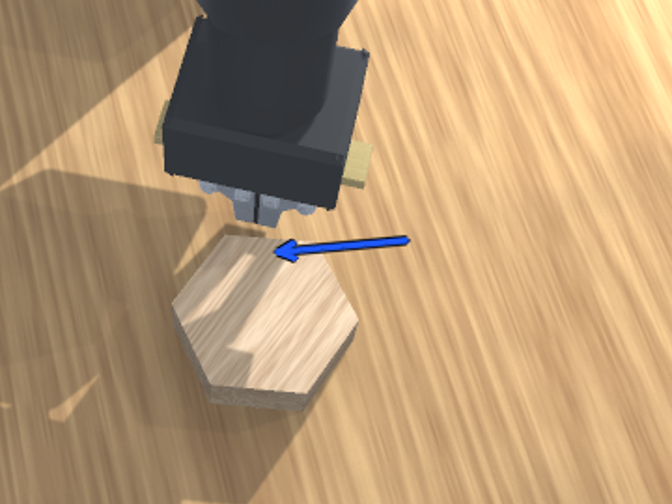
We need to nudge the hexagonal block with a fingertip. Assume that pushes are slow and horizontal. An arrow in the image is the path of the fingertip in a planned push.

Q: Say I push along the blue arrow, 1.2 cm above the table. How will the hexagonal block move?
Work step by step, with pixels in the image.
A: The push goes from (405, 240) to (278, 251).
In the image, it goes mostly left.
The center of mass is at (263, 322).
The push's line passes above the center of mass.
Pushing left, above the center of mass, turns it counterclockwise.
Answer: It slides, and turns counterclockwise by about 20° (seen from above).
